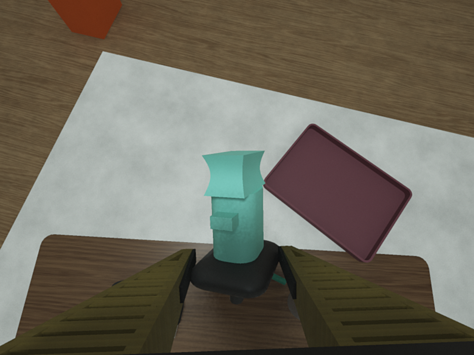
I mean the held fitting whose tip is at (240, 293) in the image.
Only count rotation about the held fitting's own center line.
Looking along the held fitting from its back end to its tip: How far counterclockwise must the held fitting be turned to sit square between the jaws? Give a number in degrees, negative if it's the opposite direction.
21
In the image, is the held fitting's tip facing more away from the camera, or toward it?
away
